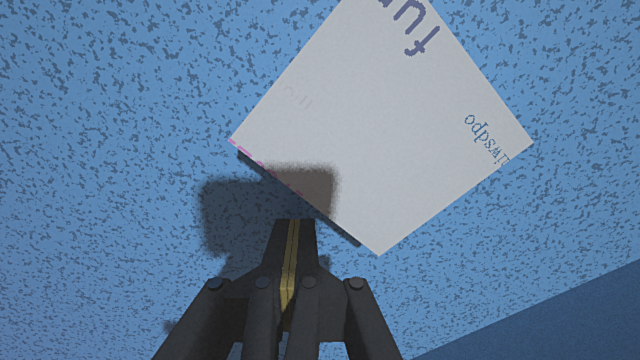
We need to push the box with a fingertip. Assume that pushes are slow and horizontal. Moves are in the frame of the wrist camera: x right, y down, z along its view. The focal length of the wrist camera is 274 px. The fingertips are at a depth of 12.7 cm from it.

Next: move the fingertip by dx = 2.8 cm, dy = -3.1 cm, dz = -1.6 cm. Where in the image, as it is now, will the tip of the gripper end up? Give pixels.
(361, 170)

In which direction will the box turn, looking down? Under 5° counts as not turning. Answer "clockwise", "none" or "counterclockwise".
counterclockwise

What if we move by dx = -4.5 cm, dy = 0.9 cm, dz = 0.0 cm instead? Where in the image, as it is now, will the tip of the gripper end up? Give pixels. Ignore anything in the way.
(199, 257)
